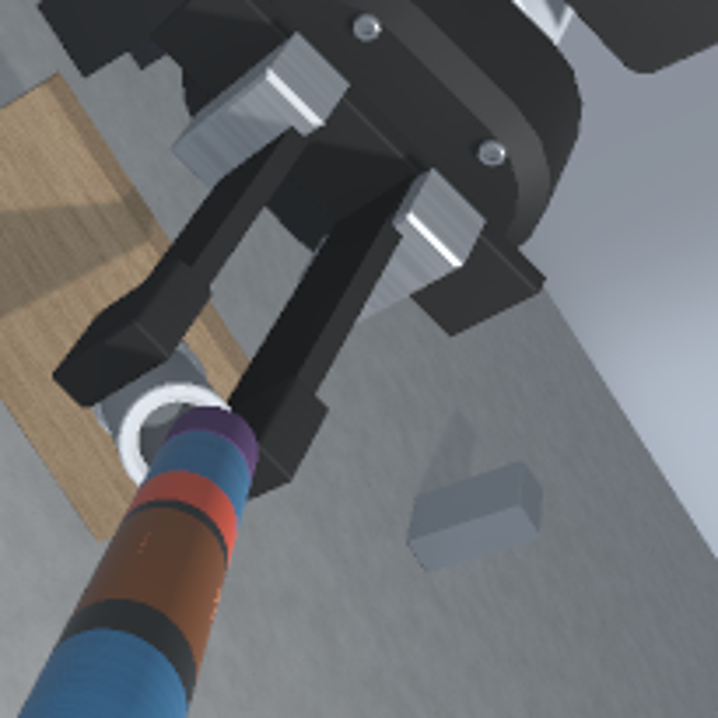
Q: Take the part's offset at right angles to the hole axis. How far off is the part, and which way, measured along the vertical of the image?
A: 6 mm toward the top

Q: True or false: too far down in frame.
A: False

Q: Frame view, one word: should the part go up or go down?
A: down

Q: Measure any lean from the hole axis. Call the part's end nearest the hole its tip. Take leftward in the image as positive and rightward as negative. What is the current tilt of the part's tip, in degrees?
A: -15°

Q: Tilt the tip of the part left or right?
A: Left

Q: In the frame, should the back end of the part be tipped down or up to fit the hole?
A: up

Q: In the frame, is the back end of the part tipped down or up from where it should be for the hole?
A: down

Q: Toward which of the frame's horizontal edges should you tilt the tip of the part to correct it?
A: Toward the bottom edge
